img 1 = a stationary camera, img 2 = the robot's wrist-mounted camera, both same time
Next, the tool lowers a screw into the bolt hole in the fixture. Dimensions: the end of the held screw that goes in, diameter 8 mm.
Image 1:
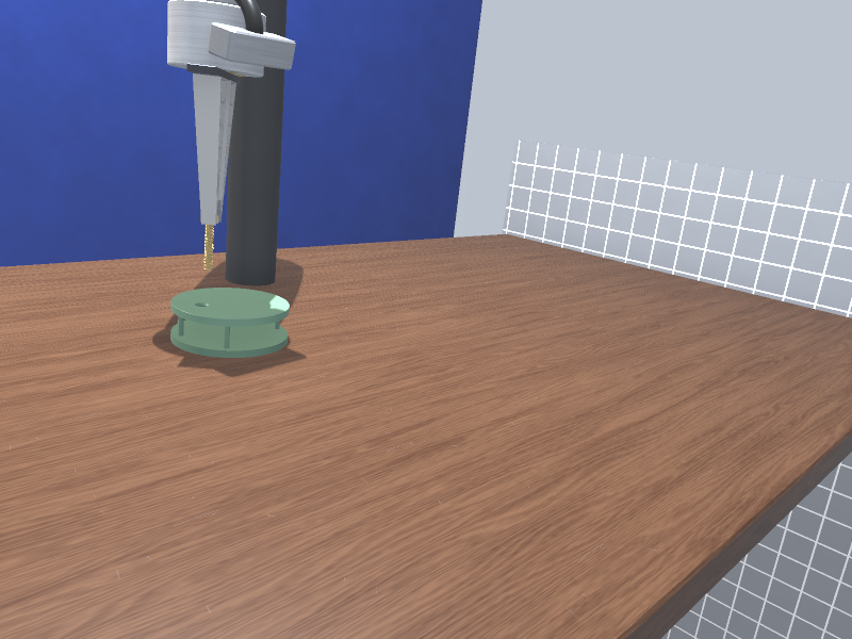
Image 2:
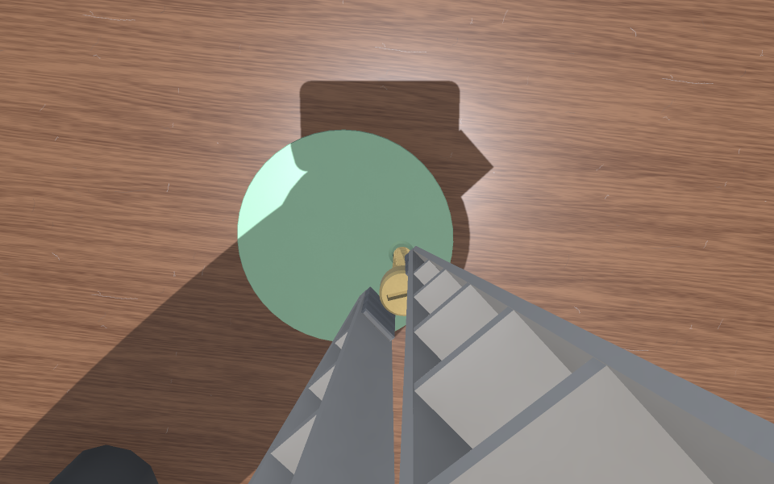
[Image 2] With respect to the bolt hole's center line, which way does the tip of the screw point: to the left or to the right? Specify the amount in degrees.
1 deg right
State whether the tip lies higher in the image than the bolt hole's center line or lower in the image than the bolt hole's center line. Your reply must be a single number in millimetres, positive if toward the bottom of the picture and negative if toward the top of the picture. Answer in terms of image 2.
-7.3
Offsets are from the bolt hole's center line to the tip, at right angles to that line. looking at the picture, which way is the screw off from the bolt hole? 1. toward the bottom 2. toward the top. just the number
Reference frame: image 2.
2
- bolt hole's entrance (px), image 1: (202, 304)
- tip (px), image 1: (208, 269)
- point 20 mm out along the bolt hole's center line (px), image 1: (202, 283)
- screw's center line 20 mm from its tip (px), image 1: (208, 247)
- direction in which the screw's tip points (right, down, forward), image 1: [-0.11, 0.96, 0.25]
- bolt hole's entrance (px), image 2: (401, 253)
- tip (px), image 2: (402, 255)
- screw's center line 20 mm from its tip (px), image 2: (402, 268)
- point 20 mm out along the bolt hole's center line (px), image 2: (402, 263)
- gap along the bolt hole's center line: 35.7 mm
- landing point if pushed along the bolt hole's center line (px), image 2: (400, 239)
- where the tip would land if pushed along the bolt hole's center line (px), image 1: (207, 306)
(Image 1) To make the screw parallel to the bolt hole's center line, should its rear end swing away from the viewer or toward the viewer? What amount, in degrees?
2 deg toward
